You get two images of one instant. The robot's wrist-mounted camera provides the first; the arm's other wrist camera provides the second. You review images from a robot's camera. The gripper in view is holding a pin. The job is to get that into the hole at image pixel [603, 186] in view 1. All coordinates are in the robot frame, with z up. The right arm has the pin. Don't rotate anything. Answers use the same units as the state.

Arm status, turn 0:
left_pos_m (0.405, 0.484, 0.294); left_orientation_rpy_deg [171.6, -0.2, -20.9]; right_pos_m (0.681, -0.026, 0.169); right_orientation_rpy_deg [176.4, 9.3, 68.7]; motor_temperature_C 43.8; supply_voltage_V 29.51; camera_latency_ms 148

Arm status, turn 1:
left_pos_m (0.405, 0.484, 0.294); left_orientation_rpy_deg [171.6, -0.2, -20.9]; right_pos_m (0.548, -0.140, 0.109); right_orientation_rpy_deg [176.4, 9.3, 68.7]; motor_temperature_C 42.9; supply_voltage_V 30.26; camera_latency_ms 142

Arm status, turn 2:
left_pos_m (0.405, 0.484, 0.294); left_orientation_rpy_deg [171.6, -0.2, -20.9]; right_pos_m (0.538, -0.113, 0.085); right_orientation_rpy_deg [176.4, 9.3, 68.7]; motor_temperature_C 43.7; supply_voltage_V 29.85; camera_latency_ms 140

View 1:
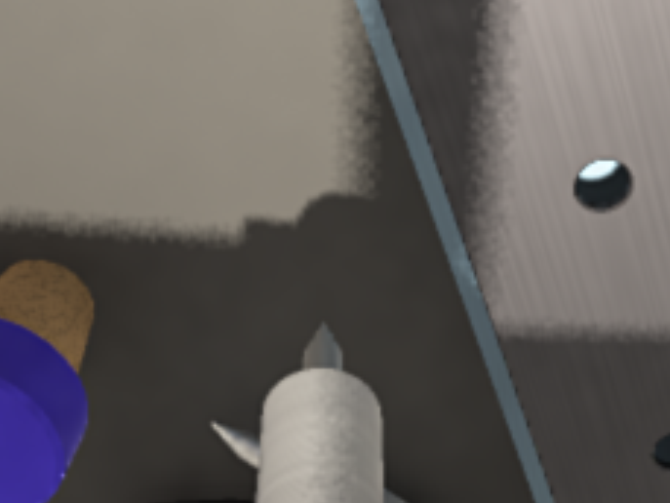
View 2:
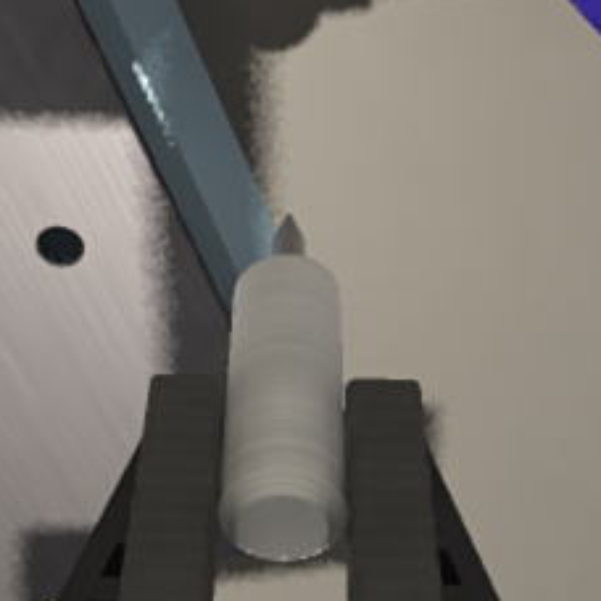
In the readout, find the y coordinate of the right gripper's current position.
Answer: -0.113 m
